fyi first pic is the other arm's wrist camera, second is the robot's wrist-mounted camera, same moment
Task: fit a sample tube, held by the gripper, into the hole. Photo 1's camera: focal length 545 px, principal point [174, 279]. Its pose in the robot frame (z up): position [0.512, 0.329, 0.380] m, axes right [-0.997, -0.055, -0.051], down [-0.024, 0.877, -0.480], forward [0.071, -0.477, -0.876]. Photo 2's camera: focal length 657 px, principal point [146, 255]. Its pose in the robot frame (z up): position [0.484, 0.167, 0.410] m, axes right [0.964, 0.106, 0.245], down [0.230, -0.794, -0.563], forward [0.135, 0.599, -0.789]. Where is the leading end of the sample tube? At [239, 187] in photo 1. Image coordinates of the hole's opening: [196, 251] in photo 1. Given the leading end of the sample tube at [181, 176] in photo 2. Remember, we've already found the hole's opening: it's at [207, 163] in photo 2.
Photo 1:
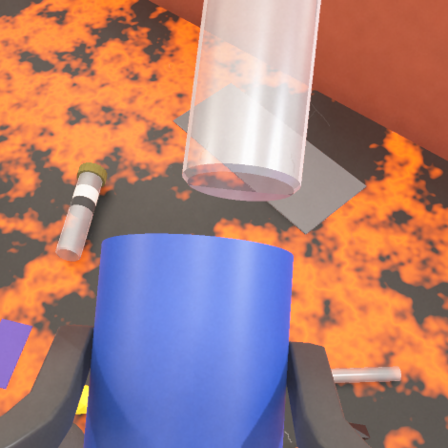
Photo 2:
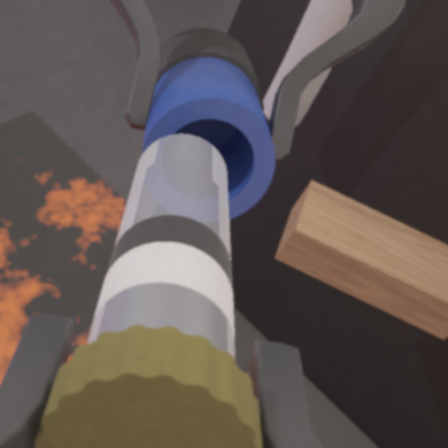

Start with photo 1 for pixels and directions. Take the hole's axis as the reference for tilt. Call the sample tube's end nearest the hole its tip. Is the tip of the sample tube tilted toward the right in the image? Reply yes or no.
no
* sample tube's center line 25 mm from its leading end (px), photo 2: [175, 224]
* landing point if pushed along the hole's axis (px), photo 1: [235, 254]
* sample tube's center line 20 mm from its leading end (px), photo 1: [253, 75]
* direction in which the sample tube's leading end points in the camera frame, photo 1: [-0.12, 0.99, -0.08]

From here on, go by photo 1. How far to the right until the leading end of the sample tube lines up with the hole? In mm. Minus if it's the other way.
-6.5

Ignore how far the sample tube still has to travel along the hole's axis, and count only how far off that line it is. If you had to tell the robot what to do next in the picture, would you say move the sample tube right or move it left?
I'd say move it left.
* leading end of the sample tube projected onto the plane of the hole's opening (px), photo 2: [181, 157]
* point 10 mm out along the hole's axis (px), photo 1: [201, 194]
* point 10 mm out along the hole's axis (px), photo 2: [209, 180]

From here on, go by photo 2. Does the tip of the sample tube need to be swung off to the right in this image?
No.

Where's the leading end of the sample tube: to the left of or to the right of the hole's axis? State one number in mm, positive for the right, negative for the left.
-6.2

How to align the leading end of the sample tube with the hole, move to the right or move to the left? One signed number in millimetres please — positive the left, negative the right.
-6.2
